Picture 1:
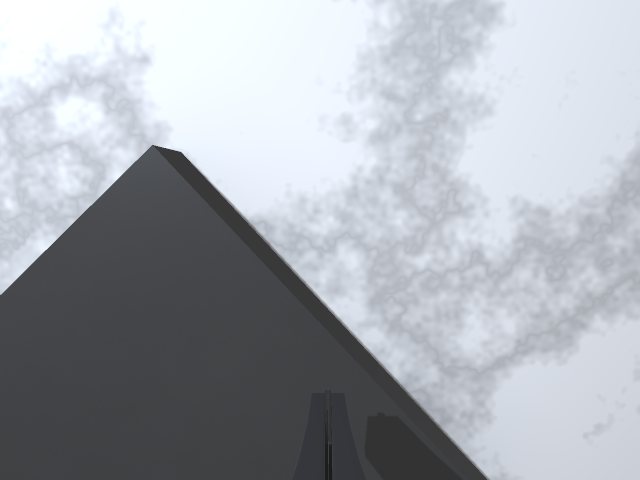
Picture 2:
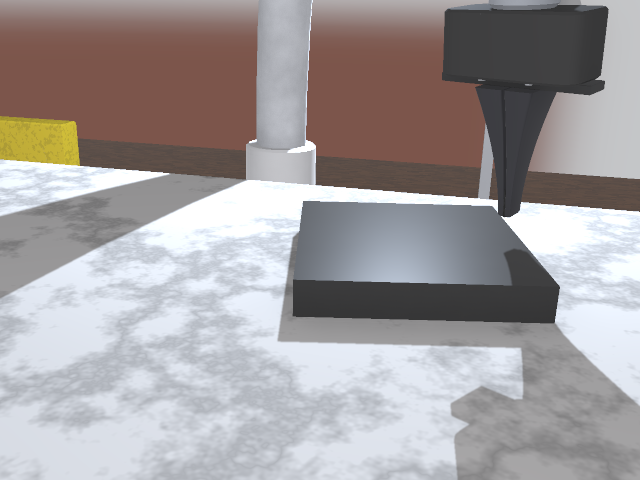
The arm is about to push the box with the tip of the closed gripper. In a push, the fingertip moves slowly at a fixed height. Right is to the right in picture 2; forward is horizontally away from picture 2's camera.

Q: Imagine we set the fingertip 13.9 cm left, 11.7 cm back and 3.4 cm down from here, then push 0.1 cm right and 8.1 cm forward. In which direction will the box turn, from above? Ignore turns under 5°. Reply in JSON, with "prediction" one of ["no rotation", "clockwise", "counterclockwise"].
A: {"prediction": "clockwise"}
